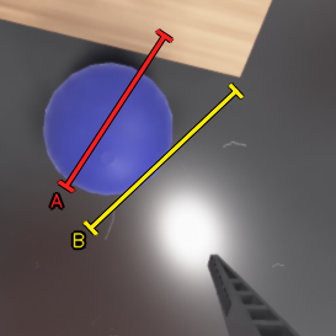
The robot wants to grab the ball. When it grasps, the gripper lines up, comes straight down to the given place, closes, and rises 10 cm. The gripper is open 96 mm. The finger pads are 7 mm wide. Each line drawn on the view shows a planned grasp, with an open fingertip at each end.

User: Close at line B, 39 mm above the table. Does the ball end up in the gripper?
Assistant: No.
